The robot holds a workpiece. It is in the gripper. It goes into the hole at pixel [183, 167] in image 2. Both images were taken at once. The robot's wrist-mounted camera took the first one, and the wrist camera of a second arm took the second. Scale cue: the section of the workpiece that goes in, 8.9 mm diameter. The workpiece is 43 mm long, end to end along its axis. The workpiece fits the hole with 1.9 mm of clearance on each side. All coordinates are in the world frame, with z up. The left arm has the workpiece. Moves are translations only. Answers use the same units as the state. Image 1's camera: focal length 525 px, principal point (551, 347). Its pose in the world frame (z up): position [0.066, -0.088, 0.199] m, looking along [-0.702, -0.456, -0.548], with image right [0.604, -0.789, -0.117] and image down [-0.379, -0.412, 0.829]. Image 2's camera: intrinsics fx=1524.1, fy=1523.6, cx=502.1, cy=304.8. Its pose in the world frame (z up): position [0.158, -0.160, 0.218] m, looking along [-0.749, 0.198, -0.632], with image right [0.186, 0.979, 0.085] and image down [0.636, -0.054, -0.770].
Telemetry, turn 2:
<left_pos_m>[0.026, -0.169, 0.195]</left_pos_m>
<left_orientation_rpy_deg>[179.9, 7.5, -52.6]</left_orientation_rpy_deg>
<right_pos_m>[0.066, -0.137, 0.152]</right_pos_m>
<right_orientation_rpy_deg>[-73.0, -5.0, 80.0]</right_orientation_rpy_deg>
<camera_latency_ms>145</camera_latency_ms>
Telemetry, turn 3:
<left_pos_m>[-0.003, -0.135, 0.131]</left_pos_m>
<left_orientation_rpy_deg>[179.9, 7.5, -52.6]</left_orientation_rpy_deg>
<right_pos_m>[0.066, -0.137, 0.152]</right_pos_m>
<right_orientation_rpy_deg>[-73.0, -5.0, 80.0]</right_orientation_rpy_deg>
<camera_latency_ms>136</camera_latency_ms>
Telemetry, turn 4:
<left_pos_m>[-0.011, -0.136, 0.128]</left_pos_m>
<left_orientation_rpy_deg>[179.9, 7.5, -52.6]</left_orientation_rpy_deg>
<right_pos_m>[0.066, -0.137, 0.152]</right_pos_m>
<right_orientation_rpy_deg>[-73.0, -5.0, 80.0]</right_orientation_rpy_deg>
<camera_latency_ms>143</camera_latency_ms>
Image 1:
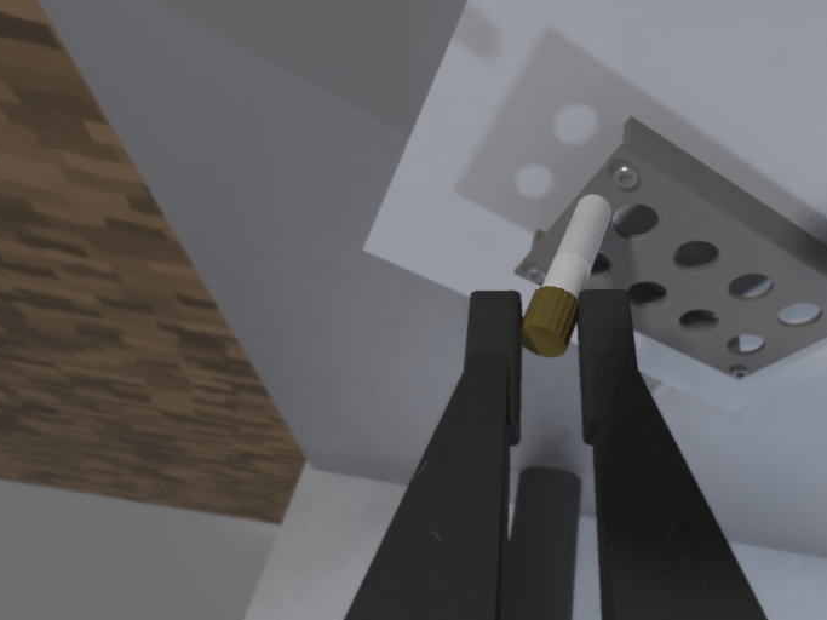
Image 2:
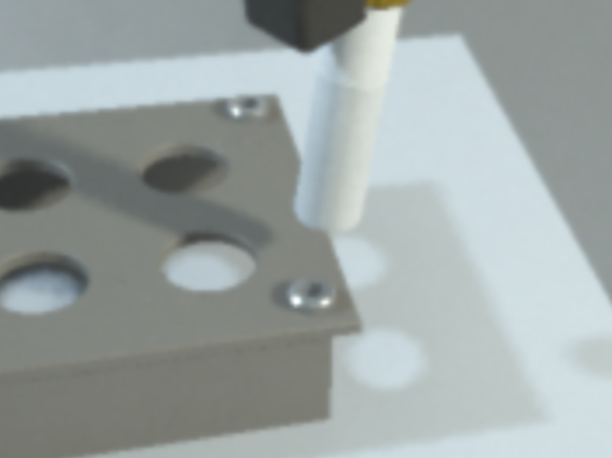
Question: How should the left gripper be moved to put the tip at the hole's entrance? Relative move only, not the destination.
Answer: [-0.024, -0.018, -0.008]
